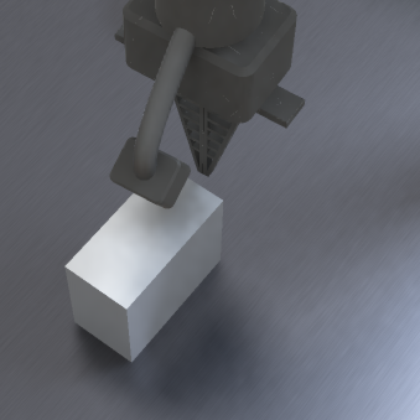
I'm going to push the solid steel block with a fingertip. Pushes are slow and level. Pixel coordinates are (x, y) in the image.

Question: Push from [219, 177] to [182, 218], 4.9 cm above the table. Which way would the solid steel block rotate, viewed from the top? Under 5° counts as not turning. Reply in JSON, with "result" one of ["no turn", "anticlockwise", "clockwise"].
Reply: {"result": "no turn"}
